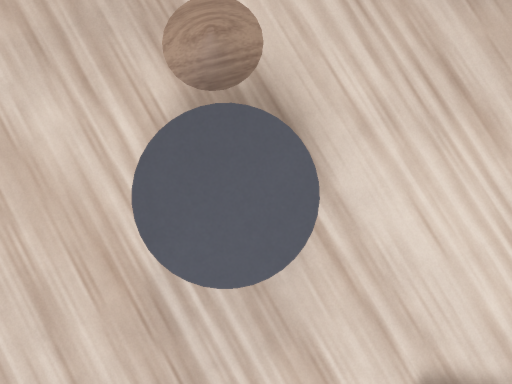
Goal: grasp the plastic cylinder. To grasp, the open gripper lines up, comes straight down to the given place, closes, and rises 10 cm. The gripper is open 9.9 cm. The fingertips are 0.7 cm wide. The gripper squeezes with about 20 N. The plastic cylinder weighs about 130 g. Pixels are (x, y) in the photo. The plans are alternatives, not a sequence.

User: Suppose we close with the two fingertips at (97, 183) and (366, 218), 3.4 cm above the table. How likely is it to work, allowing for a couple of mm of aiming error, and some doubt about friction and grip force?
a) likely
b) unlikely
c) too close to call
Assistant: a

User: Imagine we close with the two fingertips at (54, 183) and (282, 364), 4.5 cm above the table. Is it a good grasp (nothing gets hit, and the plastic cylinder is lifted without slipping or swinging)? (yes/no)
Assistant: no

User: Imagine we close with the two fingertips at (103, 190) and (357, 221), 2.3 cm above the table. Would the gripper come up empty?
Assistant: No

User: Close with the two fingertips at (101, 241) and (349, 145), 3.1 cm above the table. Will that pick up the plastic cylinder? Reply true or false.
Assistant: true

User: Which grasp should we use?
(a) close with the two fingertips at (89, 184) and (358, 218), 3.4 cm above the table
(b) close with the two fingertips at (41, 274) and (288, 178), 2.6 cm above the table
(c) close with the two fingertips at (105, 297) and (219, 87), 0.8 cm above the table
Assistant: (a)

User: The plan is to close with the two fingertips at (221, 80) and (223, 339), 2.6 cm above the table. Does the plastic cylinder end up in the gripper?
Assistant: Yes.

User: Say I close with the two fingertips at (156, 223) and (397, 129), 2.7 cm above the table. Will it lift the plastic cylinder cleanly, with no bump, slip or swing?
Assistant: No

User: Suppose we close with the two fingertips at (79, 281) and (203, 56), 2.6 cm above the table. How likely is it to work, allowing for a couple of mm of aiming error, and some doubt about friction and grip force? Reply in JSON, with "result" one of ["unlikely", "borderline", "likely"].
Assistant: {"result": "unlikely"}

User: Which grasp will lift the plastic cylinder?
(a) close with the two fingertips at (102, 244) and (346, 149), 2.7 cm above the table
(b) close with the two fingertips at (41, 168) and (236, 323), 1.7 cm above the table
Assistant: (a)
